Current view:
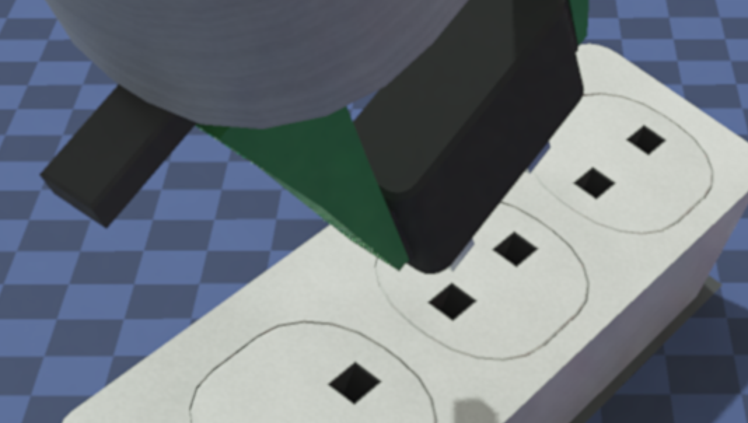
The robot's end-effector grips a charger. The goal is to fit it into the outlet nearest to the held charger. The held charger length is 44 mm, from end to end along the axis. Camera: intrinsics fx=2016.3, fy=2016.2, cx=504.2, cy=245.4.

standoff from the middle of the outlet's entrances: 26.8 mm
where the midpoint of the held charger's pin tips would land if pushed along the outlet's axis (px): (446, 311)
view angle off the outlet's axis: 49°
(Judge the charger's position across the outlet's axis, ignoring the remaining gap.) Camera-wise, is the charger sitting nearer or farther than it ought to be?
nearer
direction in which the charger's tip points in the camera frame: [0.15, 0.43, 0.89]
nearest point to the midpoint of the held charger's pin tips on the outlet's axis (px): (532, 169)
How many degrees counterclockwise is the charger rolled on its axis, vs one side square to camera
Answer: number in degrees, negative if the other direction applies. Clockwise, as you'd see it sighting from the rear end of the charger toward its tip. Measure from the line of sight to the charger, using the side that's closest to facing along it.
+36
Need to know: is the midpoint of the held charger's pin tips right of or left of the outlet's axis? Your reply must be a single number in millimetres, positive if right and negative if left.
-3.6
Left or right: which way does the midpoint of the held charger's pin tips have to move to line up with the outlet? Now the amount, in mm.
3.6 mm right
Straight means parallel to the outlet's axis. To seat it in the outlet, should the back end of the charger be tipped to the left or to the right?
right
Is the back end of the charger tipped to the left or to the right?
left
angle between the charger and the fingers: 0°
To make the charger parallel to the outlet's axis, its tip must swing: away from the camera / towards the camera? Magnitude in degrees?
30° towards
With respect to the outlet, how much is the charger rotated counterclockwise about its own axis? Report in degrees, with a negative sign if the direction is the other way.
-1
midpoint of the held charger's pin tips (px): (493, 204)
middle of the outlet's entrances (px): (484, 274)
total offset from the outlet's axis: 14.0 mm
